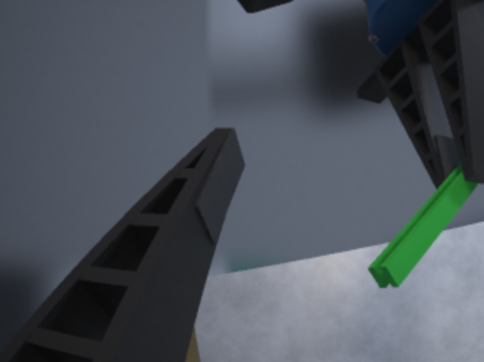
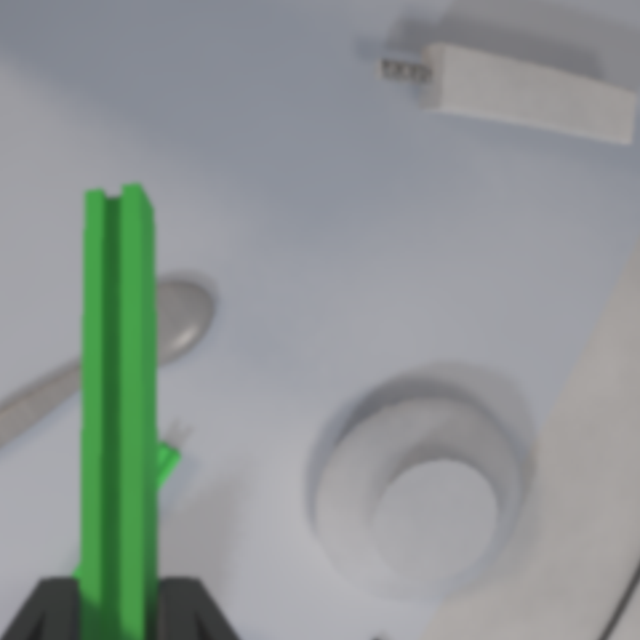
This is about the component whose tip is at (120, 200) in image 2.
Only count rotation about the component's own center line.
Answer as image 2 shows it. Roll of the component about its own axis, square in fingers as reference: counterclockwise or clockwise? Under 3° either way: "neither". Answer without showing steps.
Counterclockwise
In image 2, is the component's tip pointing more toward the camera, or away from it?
Away
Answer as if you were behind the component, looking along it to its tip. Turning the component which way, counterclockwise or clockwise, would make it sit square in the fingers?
Clockwise
